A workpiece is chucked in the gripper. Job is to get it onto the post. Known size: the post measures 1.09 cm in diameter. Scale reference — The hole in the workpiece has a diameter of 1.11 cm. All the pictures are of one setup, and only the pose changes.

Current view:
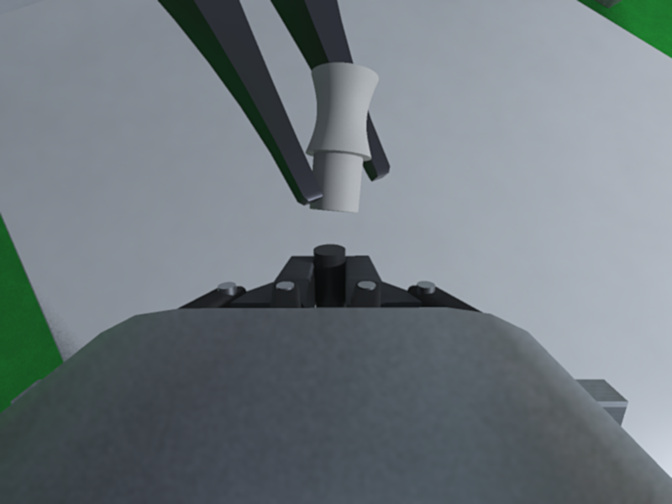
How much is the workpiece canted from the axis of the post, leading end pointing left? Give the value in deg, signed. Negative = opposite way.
6
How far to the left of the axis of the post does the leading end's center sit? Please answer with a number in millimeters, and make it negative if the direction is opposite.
-2
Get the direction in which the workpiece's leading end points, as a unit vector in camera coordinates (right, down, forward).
[-0.08, 0.99, 0.12]
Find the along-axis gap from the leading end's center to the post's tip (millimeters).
13 mm

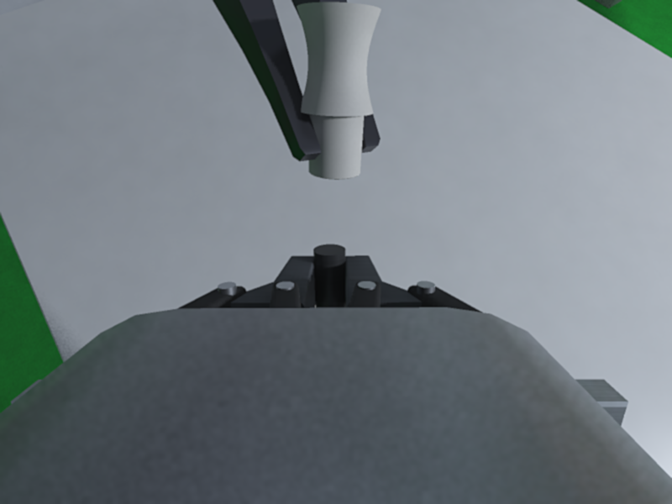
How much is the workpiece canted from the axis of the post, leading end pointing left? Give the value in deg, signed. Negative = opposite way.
2
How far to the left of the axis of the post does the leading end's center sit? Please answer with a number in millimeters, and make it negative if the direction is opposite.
-2
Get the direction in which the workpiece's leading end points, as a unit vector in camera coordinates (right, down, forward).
[-0.03, 0.88, 0.48]
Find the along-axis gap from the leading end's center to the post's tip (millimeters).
26 mm

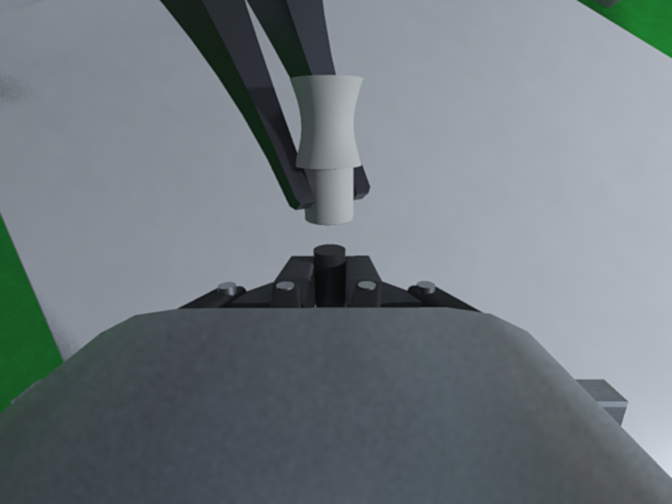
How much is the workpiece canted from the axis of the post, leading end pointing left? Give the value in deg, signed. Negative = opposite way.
0
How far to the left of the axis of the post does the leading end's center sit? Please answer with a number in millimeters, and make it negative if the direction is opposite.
0
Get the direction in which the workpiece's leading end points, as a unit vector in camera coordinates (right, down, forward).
[0.01, 0.93, 0.36]
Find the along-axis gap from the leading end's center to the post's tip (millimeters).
11 mm

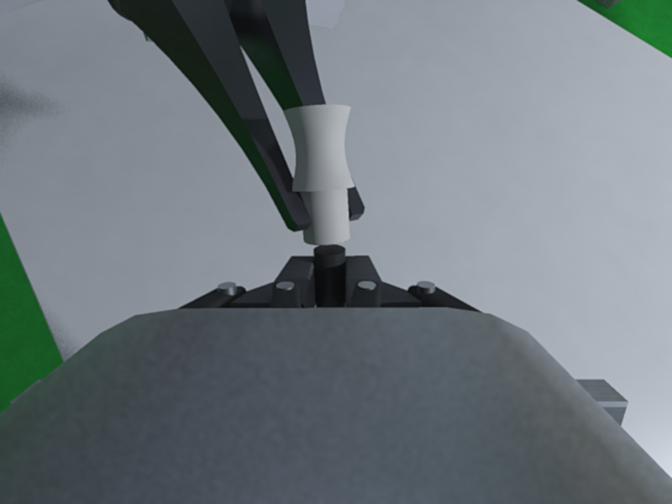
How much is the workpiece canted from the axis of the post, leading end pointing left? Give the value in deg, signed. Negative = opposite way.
-3
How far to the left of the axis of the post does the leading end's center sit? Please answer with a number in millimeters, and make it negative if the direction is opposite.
1
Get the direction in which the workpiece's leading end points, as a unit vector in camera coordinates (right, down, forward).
[0.07, 0.96, 0.26]
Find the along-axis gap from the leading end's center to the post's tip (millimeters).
3 mm

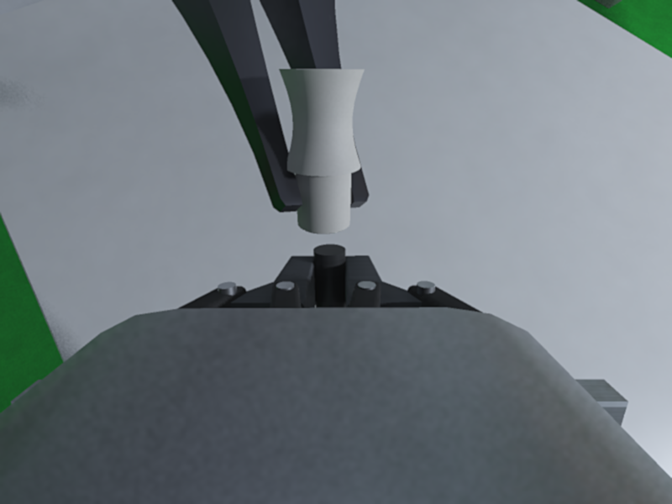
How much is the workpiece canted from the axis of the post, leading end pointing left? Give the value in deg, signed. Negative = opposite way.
1
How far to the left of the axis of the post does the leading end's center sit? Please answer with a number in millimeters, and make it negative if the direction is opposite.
2
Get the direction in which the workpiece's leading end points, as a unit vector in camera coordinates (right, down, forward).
[0.00, 0.88, 0.47]
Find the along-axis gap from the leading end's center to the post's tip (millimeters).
12 mm

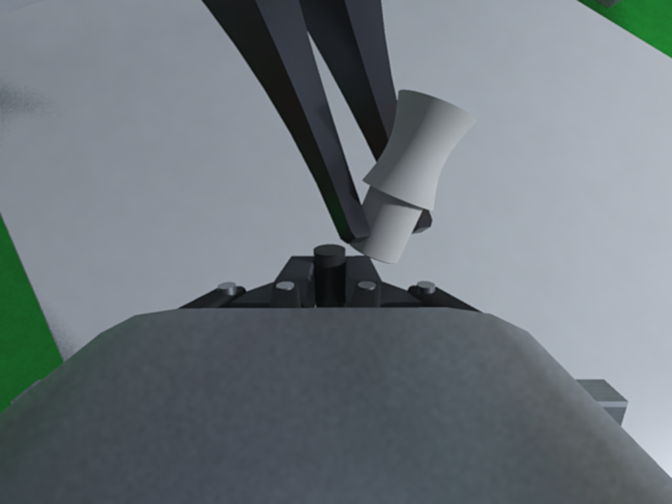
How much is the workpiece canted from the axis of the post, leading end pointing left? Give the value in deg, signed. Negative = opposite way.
22
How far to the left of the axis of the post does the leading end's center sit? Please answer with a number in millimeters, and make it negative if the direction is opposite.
-13
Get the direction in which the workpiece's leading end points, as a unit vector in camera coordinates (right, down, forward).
[-0.37, 0.89, 0.28]
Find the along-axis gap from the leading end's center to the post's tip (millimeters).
6 mm

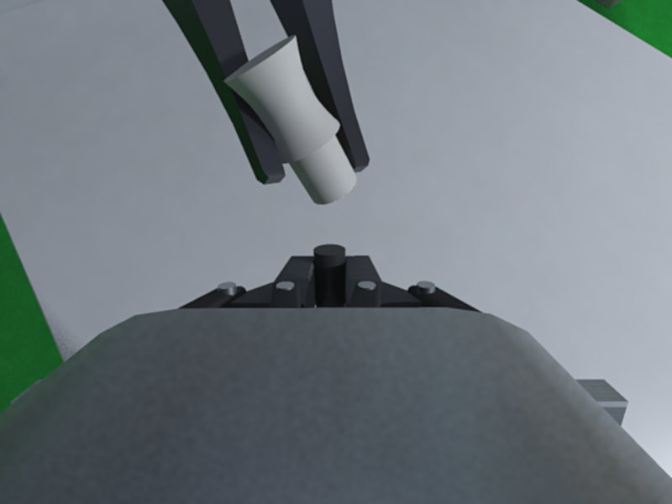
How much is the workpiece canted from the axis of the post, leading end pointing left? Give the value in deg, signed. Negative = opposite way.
-27
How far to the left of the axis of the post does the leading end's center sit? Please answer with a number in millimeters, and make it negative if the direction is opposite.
-2
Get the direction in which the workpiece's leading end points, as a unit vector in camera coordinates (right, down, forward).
[0.45, 0.68, 0.58]
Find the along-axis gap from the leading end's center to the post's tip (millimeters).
21 mm

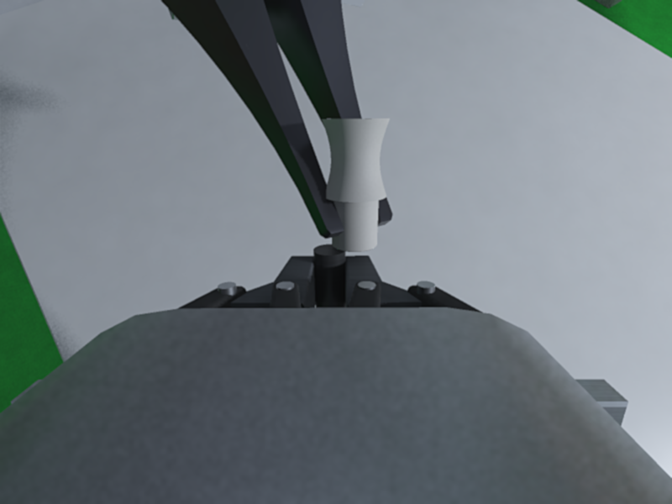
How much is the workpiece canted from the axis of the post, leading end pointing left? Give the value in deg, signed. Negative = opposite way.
0
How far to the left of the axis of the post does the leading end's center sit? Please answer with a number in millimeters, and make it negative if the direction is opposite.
-9
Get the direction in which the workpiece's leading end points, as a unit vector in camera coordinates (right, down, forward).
[0.01, 0.93, 0.36]
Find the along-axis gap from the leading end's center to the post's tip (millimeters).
0 mm
